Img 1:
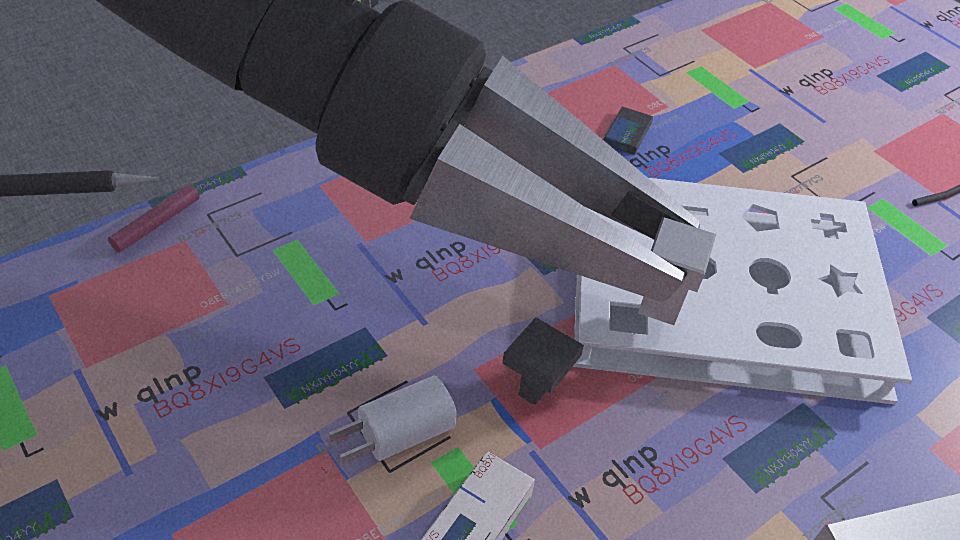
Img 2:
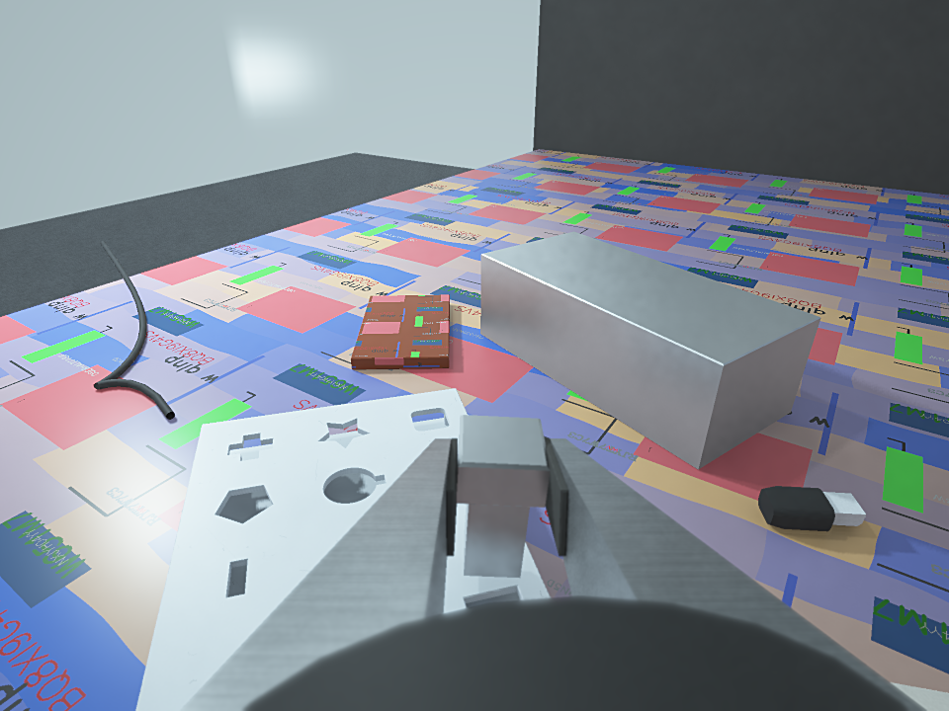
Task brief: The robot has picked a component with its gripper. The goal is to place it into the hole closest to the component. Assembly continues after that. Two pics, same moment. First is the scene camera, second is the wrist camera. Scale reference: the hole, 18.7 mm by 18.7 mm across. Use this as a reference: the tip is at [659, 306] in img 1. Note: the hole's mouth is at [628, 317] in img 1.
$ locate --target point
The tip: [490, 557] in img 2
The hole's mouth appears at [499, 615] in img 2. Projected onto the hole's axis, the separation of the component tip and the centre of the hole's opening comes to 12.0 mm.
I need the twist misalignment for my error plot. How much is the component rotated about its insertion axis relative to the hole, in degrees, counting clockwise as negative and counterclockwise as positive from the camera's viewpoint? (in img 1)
-15°
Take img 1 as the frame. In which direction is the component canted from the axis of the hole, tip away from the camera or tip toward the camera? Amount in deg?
3 deg away
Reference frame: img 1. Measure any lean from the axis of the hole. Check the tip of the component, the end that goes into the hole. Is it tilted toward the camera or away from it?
Away from it
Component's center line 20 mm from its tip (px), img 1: [669, 281]
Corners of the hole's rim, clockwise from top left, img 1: [609, 301], [646, 305], [647, 334], [609, 330]
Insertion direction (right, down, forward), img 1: [-0.05, 0.66, 0.75]
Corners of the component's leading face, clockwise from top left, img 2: [467, 538], [513, 540], [516, 577], [466, 575]
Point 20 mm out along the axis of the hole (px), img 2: [500, 572]
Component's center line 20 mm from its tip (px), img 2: [495, 511]
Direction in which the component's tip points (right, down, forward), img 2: [-0.06, 0.88, 0.46]
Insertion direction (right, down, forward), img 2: [0.00, 0.87, 0.49]
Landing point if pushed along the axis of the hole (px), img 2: [490, 582]
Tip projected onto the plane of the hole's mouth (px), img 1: [654, 322]
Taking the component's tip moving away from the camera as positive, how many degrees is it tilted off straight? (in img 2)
-2°
